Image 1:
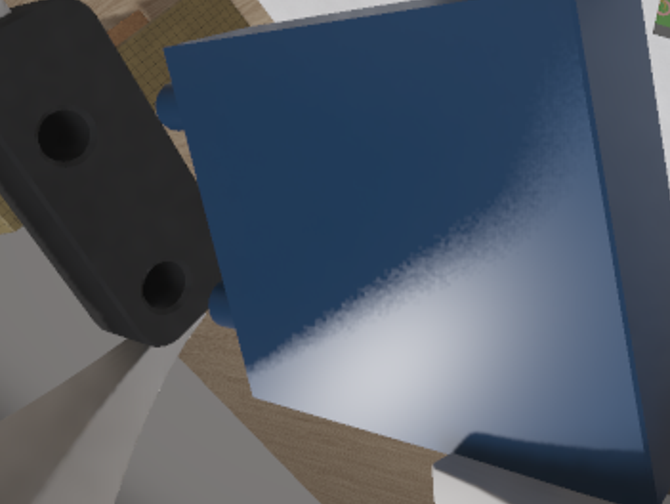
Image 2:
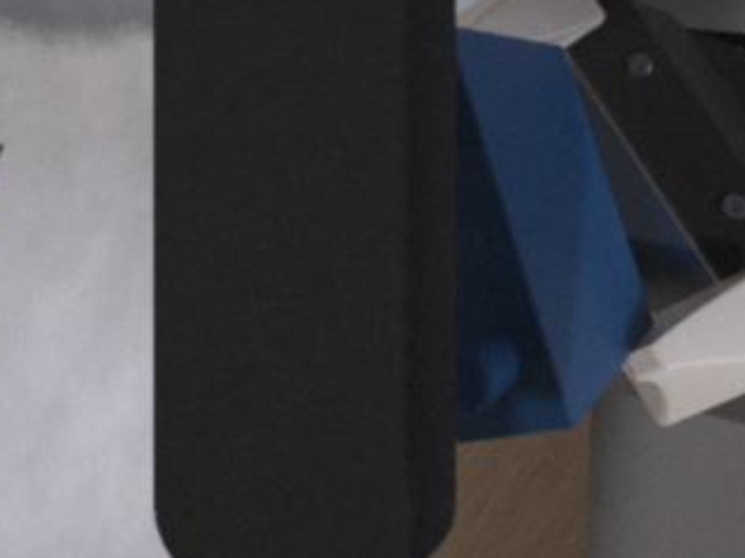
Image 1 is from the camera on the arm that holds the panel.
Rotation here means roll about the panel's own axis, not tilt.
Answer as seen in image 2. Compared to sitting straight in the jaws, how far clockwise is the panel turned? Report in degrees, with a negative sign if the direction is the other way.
+15
